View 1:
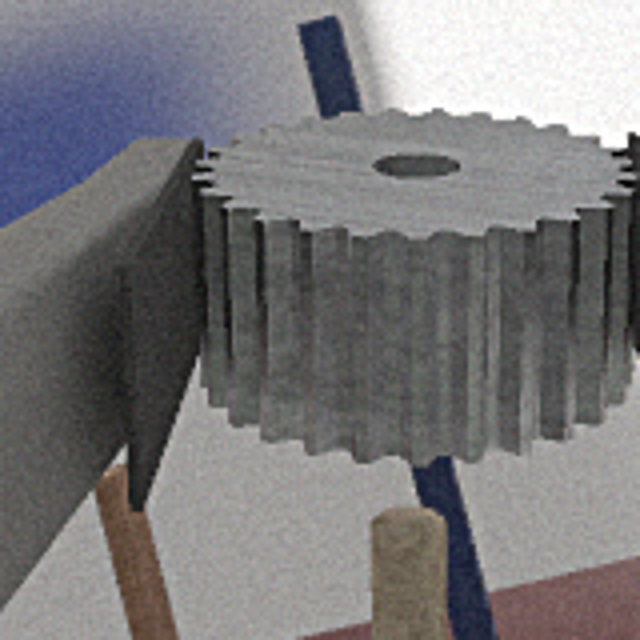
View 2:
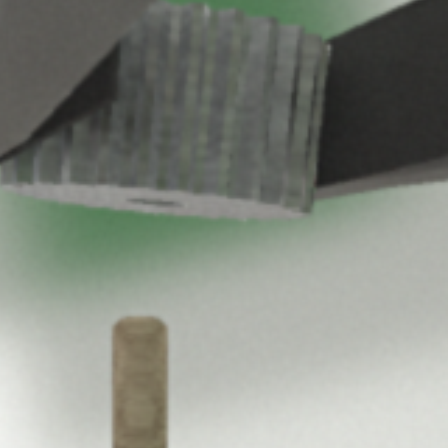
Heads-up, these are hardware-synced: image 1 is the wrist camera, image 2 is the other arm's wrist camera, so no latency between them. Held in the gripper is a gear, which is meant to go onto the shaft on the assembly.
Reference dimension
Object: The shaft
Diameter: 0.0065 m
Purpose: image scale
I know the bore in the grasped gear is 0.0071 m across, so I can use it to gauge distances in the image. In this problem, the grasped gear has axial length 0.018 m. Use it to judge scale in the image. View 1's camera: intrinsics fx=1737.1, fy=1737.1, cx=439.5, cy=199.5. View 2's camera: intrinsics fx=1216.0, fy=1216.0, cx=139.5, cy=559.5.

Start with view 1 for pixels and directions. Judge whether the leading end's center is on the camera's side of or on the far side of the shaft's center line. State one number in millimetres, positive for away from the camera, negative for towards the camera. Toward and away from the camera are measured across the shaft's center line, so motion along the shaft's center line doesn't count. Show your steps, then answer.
View 1: leading end at [416, 369], shaft at [407, 513]
View 2: leading end at [155, 202], shaft at [140, 319]
Let g be the gap along the axis, d the offset away from view 1's camera, and s the offset to the right in view 1
s ≈ 1.0 mm
In view 1 it looks 12.0 mm out along the axis: 0.96 g + 0.28 d = 12.0
In view 2 it looks 13.3 mm out along the axis: 0.99 g - 0.15 d - 0.06 s = 13.3
Solving: g = 13.2 mm, d = -2.2 mm
Answer: -2.2
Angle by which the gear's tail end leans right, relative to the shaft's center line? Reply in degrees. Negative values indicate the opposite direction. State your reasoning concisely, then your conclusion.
Leading end at [416, 369]
10 mm back along its center line: [416, 257]
If it were straight, that would be at [414, 251]
The difference has a component of 1.6 px right
At about 12.04 px/mm, that's 1.6 / 12.04 = 0.1 mm
Its tail end leans asin(0.1 / 10) = 1° that way, so its leading end points left
Answer: 1
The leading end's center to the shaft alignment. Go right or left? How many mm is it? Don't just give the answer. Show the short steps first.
Leading end at [416, 369], shaft at [407, 513]
Gap along the axis ≈ 13.2 mm
Pushed straight on, it lands at [419, 521]
Its miss has a component of 11.7 px right
Scale that way ≈ 11.66 px/mm
Offset = 11.7 / 11.66 = 1.0 mm
Answer: Left, 1.0 mm
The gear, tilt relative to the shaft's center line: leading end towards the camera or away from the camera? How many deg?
Away, 12°
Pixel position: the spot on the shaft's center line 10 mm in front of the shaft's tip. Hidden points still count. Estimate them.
[405, 400]
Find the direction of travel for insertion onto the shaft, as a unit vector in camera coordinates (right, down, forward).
[0.01, 0.99, 0.11]
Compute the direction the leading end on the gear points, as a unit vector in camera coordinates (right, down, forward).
[0.00, 0.95, 0.31]
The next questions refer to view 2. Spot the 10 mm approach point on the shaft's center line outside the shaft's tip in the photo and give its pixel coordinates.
[140, 234]
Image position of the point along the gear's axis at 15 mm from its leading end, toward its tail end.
[167, 66]
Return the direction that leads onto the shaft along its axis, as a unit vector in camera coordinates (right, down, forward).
[0.00, 1.00, 0.03]
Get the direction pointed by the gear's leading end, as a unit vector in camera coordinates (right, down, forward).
[-0.09, 0.97, 0.21]
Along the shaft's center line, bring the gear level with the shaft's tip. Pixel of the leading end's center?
[155, 316]
